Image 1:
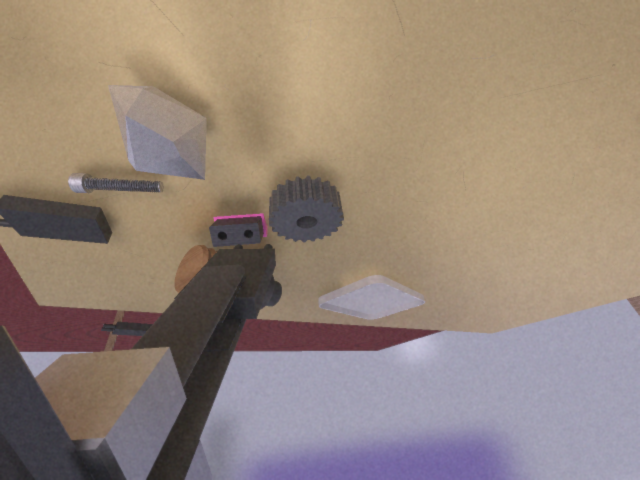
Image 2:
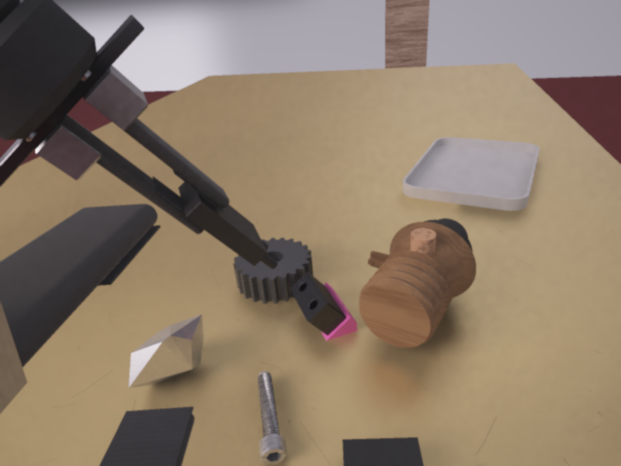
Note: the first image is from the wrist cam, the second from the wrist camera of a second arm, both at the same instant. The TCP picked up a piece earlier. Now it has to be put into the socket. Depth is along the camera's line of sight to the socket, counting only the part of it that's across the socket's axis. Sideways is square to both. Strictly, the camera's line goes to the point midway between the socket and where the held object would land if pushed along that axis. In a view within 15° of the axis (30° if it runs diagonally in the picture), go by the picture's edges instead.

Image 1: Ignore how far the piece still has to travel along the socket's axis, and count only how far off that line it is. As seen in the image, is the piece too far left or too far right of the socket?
Too far right
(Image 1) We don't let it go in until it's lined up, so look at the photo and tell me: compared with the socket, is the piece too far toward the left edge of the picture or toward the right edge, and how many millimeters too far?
Toward the right edge, 15.7 mm
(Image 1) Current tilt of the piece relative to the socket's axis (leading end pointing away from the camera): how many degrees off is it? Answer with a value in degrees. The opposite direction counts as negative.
-3
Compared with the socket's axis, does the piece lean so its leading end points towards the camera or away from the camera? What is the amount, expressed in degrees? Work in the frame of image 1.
3 degrees towards
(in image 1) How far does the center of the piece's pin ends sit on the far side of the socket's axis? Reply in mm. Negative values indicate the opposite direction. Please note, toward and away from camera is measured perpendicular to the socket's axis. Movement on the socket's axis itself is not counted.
-10.5
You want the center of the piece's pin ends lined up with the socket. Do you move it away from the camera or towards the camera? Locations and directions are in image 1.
Away
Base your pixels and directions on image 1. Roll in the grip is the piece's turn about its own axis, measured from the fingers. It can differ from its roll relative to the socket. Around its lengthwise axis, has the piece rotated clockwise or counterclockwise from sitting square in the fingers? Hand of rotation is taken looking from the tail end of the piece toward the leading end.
Clockwise
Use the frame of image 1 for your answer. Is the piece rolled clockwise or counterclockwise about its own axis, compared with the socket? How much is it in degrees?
2 degrees clockwise
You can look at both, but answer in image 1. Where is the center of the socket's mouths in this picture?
(235, 235)
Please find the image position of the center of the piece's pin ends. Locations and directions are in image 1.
(254, 247)
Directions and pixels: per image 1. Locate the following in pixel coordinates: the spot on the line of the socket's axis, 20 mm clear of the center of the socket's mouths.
(228, 244)
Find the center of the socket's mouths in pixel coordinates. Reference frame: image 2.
(307, 295)
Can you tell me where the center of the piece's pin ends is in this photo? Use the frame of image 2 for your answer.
(270, 256)
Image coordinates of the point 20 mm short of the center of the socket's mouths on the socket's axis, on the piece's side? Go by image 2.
(287, 279)
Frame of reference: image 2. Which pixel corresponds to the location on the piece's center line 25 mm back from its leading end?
(243, 236)
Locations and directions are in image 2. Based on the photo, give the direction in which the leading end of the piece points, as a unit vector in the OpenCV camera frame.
[0.59, 0.53, 0.61]
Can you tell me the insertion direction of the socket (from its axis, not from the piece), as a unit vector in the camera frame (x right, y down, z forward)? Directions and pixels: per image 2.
[0.62, 0.56, 0.55]
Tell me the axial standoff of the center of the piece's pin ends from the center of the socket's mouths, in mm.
28.5
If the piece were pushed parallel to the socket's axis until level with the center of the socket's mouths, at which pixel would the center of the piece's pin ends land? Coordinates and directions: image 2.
(298, 279)
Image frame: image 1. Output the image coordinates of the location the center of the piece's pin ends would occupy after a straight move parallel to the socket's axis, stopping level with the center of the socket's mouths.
(260, 233)
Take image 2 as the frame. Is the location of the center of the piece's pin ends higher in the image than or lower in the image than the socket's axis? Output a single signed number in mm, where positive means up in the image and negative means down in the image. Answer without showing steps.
4.5
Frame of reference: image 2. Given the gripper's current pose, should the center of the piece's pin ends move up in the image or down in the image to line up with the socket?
Down
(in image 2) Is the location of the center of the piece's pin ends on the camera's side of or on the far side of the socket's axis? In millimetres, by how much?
18.4 mm to the far side
